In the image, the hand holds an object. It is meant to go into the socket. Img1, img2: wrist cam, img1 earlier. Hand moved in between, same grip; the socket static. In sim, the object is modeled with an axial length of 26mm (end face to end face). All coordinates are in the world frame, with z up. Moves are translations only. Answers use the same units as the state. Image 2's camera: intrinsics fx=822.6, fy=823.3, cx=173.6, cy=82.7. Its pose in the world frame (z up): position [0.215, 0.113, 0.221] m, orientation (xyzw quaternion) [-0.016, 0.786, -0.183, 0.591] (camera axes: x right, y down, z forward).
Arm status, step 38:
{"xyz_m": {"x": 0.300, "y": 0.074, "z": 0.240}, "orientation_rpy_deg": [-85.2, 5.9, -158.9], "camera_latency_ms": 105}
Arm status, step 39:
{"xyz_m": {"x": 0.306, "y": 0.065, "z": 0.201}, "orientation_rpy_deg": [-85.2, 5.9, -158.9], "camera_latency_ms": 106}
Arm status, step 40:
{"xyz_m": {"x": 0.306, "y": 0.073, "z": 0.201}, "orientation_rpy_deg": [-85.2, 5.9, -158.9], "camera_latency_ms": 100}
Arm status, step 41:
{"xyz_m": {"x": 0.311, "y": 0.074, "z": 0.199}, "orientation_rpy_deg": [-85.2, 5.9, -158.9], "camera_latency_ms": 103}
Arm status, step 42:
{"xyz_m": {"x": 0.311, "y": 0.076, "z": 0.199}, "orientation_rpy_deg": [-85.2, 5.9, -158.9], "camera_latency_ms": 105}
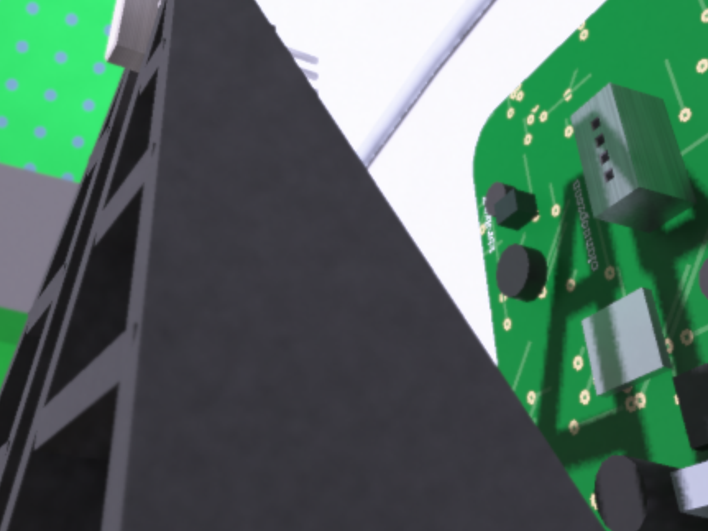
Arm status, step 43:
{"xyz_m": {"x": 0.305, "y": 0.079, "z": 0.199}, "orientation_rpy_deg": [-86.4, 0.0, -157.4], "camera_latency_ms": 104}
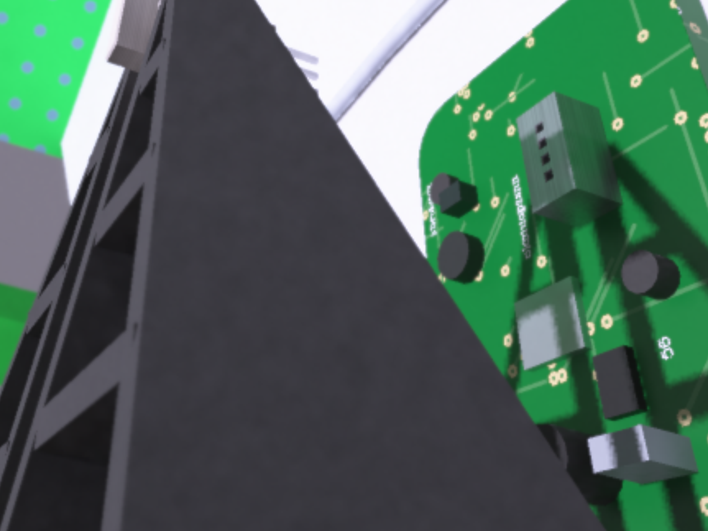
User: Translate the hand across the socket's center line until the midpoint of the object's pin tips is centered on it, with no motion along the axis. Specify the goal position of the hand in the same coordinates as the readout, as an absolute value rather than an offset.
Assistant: {"x": 0.305, "y": 0.077, "z": 0.199}
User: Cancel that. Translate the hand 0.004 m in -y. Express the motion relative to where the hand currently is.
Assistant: {"x": 0.000, "y": -0.004, "z": 0.000}
